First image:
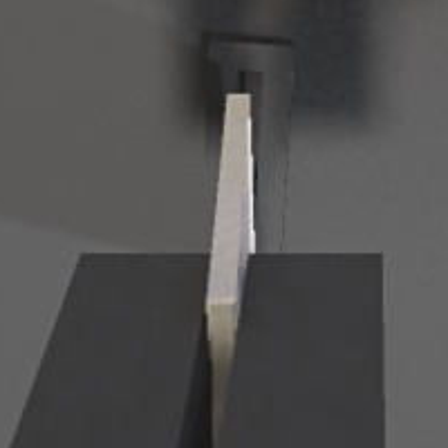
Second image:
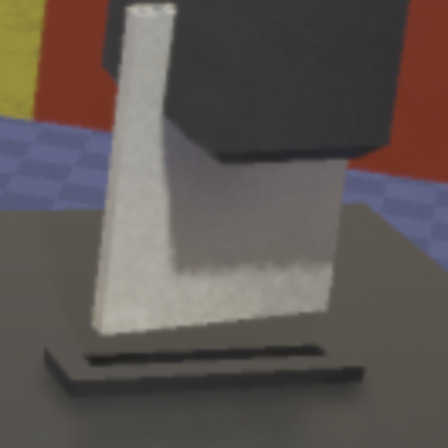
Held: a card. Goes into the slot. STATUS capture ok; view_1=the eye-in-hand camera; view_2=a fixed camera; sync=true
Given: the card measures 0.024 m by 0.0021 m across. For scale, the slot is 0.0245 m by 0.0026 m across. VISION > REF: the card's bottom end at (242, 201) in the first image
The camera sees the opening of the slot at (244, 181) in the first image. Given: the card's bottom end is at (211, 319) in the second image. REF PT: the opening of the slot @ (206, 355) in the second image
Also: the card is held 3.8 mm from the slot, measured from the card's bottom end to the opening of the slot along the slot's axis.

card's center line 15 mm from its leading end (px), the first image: (235, 296)
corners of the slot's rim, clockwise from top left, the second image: (82, 355), (317, 344), (328, 355), (91, 366)
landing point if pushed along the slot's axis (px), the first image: (245, 182)
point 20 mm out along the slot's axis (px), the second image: (232, 157)
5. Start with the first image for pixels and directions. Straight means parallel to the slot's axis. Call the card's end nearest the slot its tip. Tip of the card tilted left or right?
Left
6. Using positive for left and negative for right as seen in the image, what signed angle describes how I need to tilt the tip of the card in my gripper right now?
-3°
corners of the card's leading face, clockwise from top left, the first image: (227, 93), (249, 92), (255, 304), (235, 305)
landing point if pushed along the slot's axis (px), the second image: (206, 356)
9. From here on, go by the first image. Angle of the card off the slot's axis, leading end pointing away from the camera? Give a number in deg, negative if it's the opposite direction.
-1
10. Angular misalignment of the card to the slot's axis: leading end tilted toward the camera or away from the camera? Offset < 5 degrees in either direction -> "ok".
ok
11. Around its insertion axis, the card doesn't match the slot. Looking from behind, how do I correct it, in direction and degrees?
Clockwise by 4°
